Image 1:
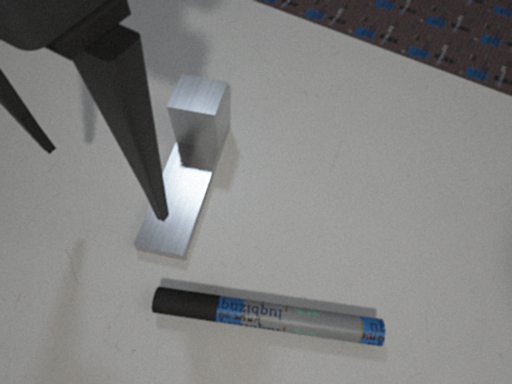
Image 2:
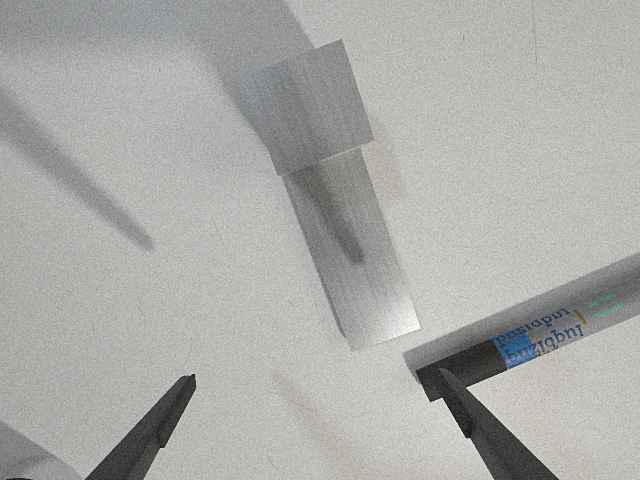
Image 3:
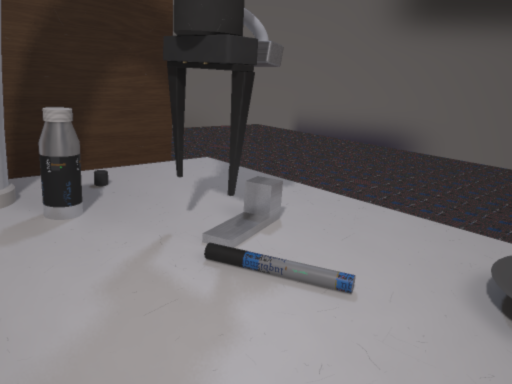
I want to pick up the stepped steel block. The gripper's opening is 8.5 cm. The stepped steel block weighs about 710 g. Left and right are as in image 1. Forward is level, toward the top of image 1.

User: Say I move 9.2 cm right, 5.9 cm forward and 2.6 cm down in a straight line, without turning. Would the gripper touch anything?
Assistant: Yes.
